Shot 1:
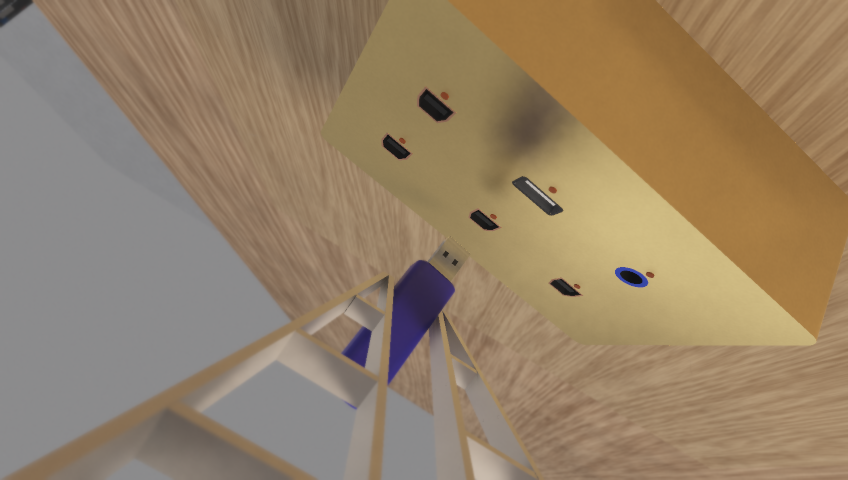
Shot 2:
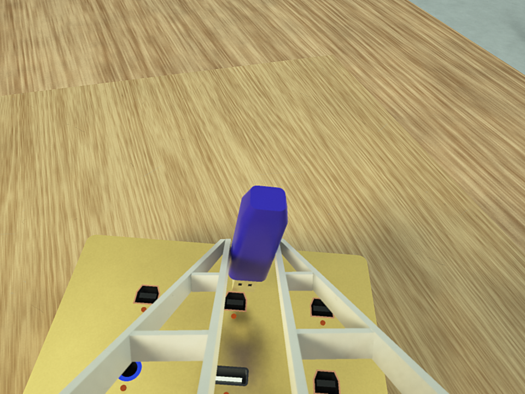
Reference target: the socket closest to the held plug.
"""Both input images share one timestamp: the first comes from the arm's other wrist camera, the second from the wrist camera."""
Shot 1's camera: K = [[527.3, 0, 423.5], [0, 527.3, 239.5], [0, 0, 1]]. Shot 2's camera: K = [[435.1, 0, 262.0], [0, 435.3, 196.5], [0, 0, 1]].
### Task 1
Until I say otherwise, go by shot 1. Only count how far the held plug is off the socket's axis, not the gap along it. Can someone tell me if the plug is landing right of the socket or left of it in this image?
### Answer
It's landing left of it.
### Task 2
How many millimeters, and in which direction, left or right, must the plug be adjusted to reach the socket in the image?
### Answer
3 mm, right
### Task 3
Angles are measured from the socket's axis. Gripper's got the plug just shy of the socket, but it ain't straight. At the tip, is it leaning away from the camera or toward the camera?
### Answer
Away
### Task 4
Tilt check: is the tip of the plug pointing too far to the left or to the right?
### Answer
right
